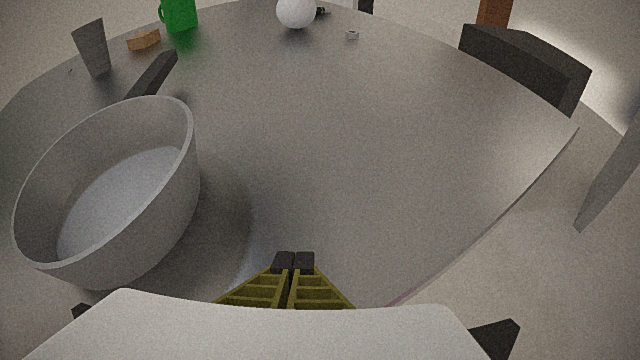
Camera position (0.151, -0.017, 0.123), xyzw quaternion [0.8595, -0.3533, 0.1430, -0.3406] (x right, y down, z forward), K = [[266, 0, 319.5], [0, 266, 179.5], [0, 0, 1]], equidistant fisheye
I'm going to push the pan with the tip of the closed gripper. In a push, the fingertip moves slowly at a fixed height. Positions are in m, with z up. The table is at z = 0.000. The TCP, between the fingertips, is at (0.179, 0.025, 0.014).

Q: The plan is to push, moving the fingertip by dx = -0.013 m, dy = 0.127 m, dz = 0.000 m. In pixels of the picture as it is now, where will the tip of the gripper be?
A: (166, 151)

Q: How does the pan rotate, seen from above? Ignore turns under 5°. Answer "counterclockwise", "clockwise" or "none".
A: counterclockwise

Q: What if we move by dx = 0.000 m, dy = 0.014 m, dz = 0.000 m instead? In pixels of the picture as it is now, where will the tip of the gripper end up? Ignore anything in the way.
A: (275, 247)
